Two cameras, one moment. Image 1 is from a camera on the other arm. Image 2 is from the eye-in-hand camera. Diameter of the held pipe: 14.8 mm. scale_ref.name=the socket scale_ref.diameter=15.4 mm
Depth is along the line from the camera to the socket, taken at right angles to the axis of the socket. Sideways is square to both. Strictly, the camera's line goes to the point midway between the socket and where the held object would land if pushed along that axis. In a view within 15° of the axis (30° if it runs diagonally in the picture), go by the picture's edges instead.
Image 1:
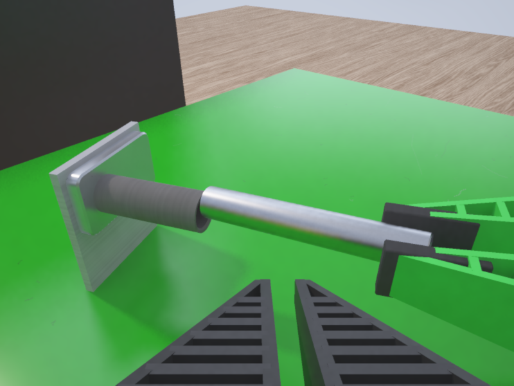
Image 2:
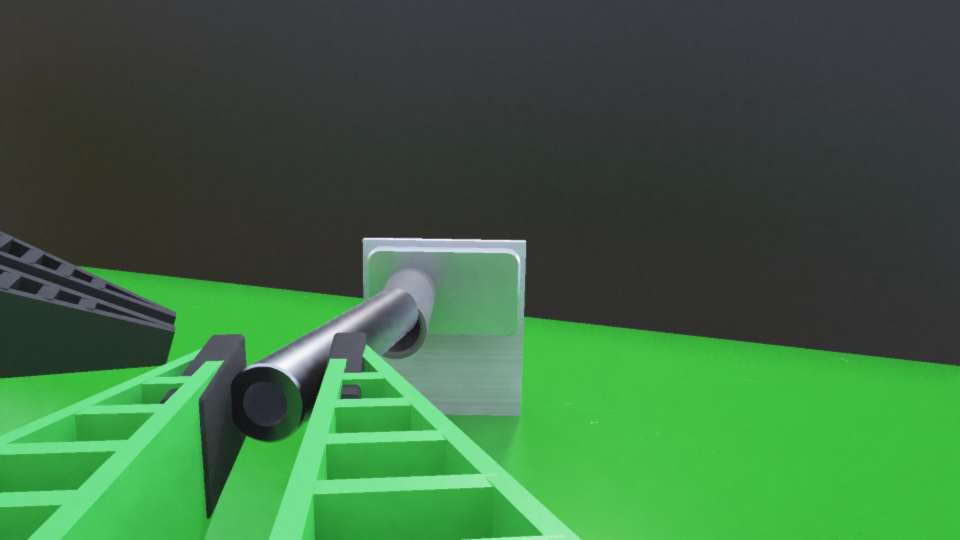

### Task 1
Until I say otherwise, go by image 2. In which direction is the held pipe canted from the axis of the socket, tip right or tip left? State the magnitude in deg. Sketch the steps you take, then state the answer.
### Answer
Tip at (394, 311)
50 mm back along its center line: (343, 348)
If it were straight, that would be at (372, 360)
The difference has a component of 31.5 px left
At about 4.19 px/mm, that's 31.5 / 4.19 = 7.5 mm
Its tail end leans asin(7.5 / 50) = 9° that way, so its tip points right
Answer: Right, 9°
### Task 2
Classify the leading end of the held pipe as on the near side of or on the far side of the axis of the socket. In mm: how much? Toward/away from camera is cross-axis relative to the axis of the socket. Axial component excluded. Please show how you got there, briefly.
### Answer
Image 2: tip at (394, 311), socket at (395, 329)
Image 1: tip at (209, 201), socket at (204, 212)
Let g be the gap along the axis, d the offset away from image 2's camera, and s the offset to the right in image 2
s ≈ -2.3 mm
In image 2 it looks -4.8 mm out along the axis: 0.28 g + 0.96 d + 0.02 s = -4.8
In image 1 it looks 1.2 mm out along the axis: 0.91 g + 0.11 d + 0.4 s = 1.2
Solving: g = 3.0 mm, d = -5.8 mm
Answer: Near side, 5.8 mm
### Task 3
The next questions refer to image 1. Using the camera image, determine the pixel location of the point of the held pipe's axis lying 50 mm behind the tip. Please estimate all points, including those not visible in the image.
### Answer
(311, 225)
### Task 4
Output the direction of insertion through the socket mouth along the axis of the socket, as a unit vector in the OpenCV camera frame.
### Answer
[-0.94, -0.16, 0.32]
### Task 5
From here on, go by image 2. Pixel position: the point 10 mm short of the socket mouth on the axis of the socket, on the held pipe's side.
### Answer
(391, 337)
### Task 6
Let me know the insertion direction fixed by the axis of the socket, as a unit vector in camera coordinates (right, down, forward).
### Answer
[-0.01, -0.18, 0.98]
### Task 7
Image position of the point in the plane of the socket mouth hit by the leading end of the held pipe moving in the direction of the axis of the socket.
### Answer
(395, 309)
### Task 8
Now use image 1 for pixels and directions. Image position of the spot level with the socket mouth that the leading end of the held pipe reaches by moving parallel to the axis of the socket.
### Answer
(203, 200)
